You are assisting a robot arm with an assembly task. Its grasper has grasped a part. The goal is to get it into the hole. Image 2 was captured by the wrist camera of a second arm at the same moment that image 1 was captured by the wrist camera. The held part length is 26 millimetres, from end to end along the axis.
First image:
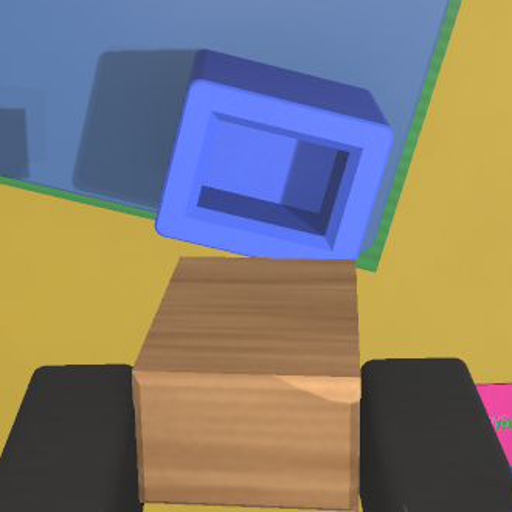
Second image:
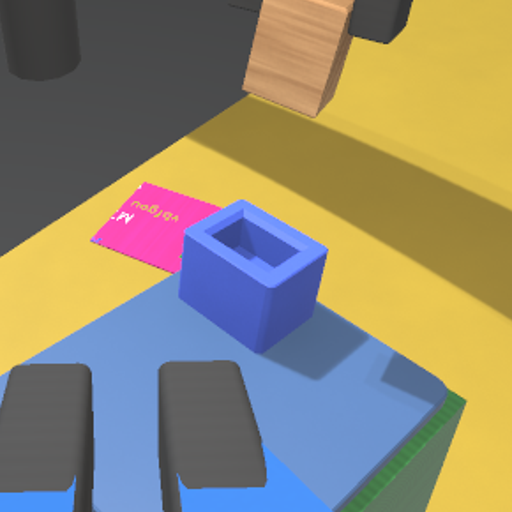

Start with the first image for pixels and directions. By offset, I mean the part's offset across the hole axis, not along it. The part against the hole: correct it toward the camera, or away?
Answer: away
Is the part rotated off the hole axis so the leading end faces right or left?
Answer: right
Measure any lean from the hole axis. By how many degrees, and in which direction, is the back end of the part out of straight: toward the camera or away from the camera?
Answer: 2°, toward the camera
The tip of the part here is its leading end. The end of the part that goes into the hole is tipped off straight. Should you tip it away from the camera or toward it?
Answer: toward
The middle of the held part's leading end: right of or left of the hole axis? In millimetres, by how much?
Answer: left, 2 mm
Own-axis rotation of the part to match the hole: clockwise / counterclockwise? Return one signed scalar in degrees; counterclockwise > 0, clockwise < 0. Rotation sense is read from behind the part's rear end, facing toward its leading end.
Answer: -15
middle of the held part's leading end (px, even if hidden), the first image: (268, 308)
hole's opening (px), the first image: (272, 182)
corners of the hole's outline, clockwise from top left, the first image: (218, 122), (350, 155), (325, 240), (196, 209)
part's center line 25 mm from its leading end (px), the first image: (245, 443)
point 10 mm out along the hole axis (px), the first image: (275, 206)
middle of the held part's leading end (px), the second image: (287, 95)
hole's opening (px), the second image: (255, 239)
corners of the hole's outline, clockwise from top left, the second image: (210, 231), (244, 212), (301, 246), (268, 268)
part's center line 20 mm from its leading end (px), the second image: (310, 13)
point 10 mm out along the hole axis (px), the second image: (261, 207)
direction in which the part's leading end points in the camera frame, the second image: [-0.11, 0.78, 0.62]
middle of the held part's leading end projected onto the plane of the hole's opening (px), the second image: (261, 242)
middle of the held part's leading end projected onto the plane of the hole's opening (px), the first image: (259, 179)
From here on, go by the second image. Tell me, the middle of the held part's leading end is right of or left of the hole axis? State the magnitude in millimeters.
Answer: right, 2 mm
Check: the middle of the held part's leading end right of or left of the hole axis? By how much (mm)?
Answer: right, 2 mm
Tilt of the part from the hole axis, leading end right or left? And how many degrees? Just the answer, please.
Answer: left, 5°
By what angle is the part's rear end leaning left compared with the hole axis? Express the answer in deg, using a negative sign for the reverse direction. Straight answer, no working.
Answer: -5
